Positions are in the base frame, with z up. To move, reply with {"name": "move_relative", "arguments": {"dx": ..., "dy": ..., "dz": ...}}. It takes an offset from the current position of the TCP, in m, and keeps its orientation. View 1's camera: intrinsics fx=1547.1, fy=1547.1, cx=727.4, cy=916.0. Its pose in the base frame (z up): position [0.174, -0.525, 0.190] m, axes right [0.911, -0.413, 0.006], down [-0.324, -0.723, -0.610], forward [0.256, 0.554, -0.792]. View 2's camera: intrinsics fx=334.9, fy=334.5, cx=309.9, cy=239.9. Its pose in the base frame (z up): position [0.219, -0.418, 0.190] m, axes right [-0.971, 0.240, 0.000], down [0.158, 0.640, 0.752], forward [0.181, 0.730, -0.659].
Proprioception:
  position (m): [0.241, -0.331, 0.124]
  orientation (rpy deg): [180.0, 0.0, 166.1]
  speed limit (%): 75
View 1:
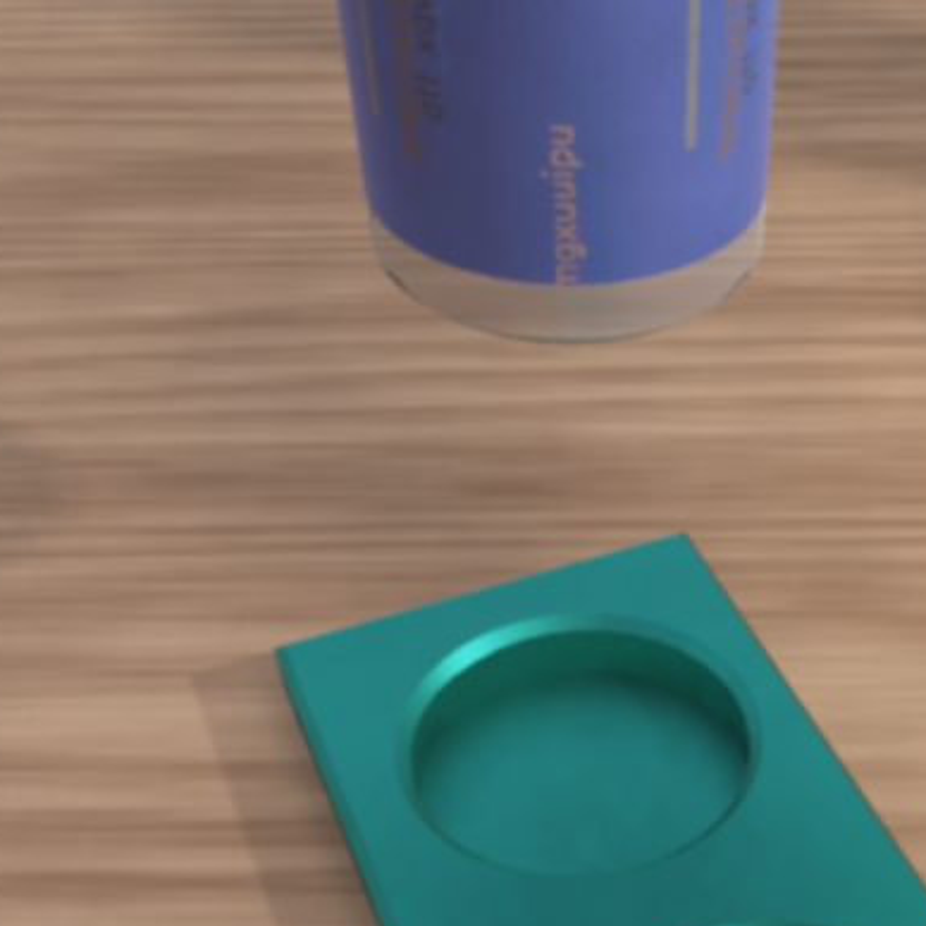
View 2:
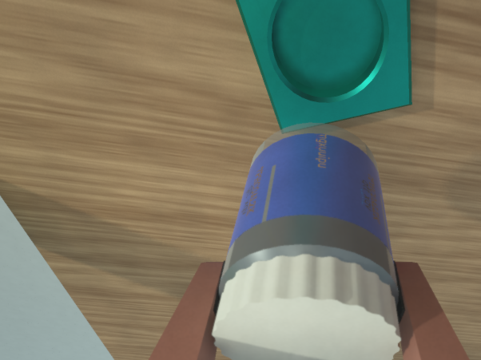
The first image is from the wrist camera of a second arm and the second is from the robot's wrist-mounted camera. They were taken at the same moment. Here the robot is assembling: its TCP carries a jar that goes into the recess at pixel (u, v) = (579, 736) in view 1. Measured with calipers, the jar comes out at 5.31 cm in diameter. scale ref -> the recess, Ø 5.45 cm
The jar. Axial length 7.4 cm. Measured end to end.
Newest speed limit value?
75%
